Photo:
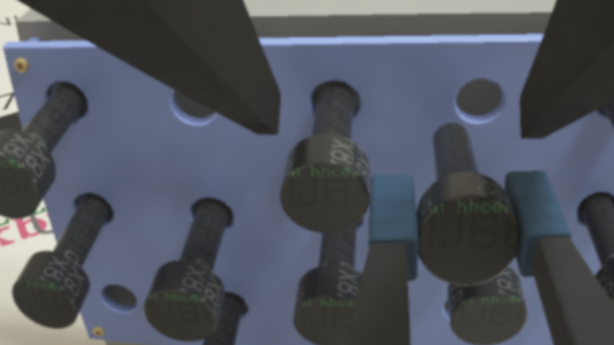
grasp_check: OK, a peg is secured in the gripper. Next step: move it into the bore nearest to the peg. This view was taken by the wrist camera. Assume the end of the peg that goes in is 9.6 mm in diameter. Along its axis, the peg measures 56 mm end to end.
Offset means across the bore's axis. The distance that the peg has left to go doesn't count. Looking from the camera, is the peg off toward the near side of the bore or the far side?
Far side
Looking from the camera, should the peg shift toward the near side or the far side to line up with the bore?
Near side
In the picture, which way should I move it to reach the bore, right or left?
right
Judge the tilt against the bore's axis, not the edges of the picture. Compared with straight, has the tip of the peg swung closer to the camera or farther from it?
farther
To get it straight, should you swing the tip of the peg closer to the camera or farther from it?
closer
